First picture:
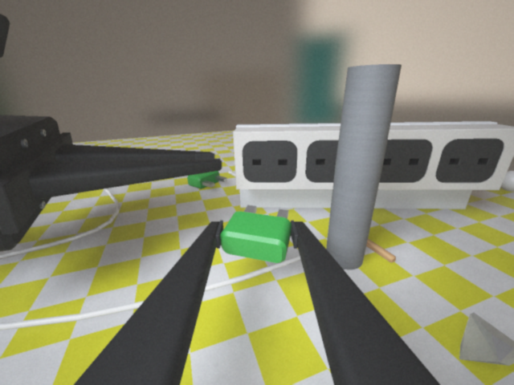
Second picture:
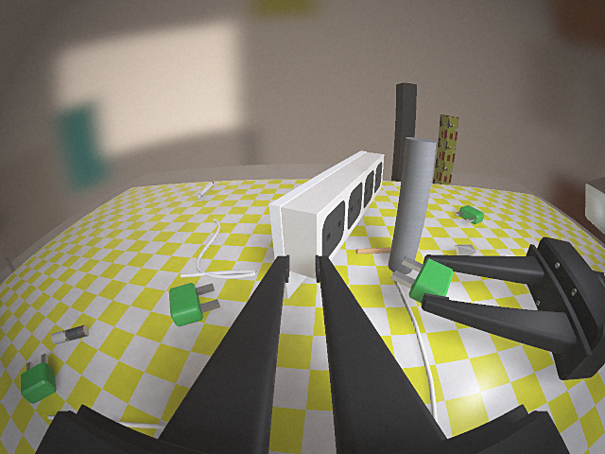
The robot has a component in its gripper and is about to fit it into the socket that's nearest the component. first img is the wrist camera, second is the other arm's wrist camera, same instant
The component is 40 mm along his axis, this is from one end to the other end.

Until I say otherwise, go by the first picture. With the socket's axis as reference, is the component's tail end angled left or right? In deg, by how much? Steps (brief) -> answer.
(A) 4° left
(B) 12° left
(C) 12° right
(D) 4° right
Leading end at (267, 209)
30 mm back along its center line: (256, 237)
If it were straight, that would be at (266, 234)
The difference has a component of 10.7 px left
At about 1.76 px/mm, that's 10.7 / 1.76 = 6.1 mm
Its tail end leans asin(6.1 / 30) = 12° that way, so its leading end points right
Final answer: B
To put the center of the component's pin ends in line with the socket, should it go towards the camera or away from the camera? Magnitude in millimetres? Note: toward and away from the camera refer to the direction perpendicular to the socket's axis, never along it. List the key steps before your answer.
The first picture: leading end at (267, 209), socket at (269, 162)
The second picture: leading end at (398, 266), socket at (334, 230)
Let g be the gap along the axis, d the offset away from the first picture's camera, and s the offset to the right in the first picture
s ≈ -0.3 mm
In the first picture it looks 31.9 mm out along the axis: 0.28 g + 0.96 d = 31.9
In the second picture it looks 51.9 mm out along the axis: 0.95 g + 0.15 d + 0.27 s = 51.9
Solving: g = 51.9 mm, d = 18.1 mm
Final answer: towards, 18.1 mm
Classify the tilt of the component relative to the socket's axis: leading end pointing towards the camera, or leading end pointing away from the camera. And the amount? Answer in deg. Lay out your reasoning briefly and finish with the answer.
If it were straight, the component would be seen about 28° from end-on
It's seen about 35° from end-on
Its tail end leans 35 - 28 = 7° away from the camera, so its leading end points towards the camera
Final answer: towards, 7°
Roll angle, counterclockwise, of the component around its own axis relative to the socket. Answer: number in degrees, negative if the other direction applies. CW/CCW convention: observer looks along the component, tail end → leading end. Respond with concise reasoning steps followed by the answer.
Across its leading end, its midline runs from (247, 206) to (288, 212)
Matched to the socket, that would run from (247, 207) to (288, 212)
So it's rolled about 1° clockwise
Final answer: -1
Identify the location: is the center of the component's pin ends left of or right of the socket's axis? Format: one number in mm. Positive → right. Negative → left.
-0.3
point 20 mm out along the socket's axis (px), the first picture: (269, 169)
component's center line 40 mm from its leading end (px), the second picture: (446, 289)
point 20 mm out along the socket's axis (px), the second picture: (360, 236)
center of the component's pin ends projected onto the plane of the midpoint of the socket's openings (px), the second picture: (333, 250)
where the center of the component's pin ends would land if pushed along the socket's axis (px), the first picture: (268, 182)
